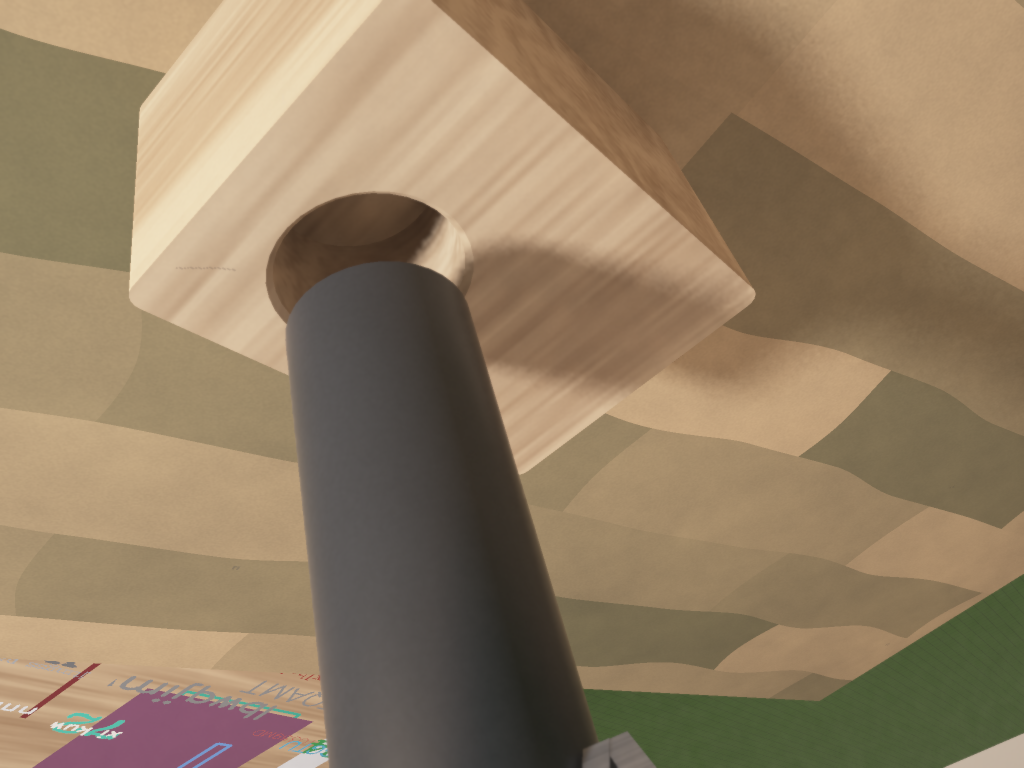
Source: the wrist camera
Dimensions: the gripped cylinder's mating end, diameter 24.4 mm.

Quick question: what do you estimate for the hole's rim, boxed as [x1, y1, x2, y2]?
[273, 197, 465, 345]
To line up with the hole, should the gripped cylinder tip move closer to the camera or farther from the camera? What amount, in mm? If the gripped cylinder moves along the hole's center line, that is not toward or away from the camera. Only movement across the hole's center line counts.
farther, 1.0 mm
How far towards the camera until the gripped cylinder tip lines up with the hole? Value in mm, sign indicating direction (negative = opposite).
-1.0
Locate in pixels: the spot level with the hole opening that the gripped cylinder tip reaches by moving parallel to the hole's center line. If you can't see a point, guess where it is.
(368,272)
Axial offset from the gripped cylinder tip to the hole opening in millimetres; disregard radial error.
10.2 mm
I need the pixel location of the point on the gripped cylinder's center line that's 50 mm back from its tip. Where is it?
(448,674)
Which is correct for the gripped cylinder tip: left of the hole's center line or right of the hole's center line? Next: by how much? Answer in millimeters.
left, 0.5 mm
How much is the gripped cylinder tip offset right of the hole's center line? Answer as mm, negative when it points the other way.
-0.5
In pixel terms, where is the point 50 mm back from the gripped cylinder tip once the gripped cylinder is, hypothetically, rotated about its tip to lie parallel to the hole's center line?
(448,673)
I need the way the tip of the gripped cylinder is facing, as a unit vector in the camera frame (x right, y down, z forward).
[-0.24, -0.73, 0.64]
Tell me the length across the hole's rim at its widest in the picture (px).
194 px
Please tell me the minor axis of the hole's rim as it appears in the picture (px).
146 px
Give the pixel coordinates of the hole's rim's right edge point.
(466,260)
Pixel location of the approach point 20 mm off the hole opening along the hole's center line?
(393,380)
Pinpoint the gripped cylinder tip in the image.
(378,322)
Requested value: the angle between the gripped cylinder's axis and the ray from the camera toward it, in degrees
44°
